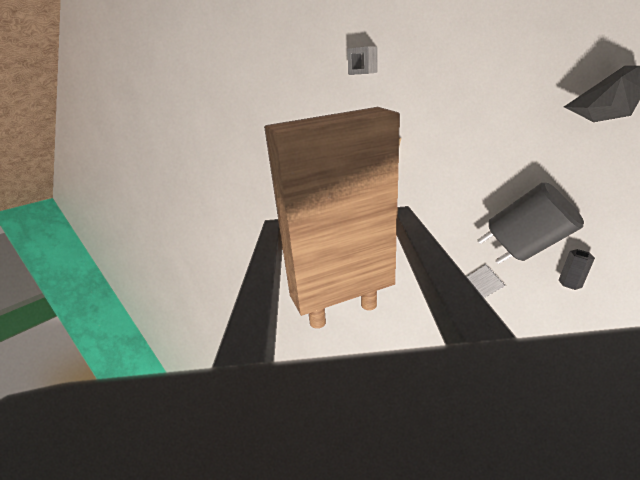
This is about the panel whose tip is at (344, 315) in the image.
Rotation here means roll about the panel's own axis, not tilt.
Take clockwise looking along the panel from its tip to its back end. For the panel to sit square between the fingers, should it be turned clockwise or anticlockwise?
Anticlockwise
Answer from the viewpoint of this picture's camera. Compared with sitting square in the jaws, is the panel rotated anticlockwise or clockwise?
Anticlockwise
